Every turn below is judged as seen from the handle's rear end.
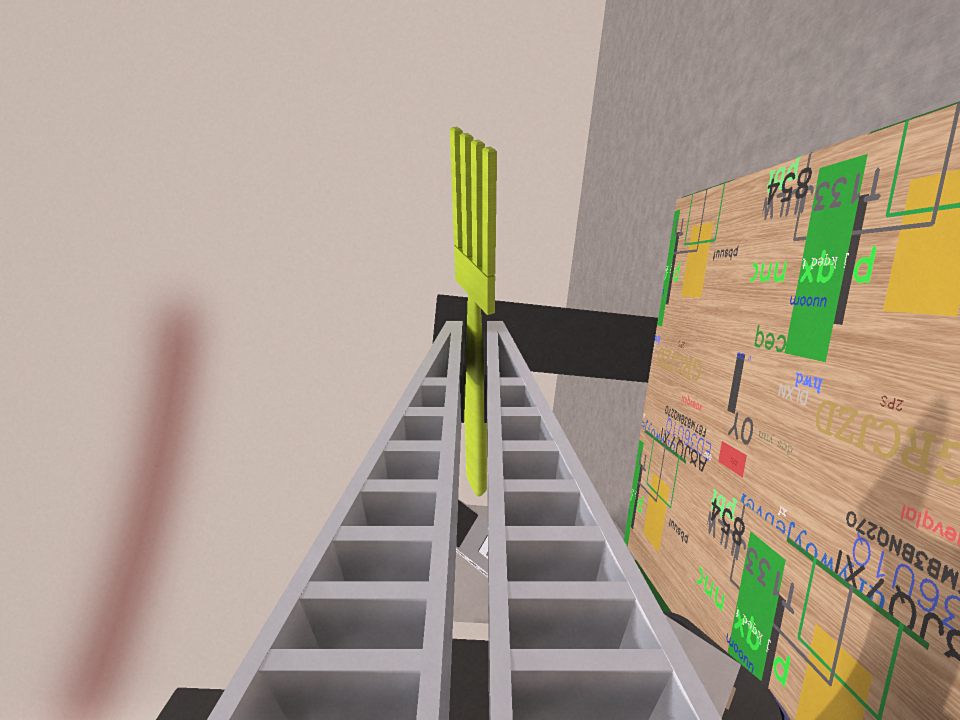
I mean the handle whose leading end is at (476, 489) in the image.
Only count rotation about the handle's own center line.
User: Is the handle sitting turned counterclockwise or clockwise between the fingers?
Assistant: counterclockwise
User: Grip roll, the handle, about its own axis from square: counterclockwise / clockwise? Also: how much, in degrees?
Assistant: counterclockwise, 26.7°
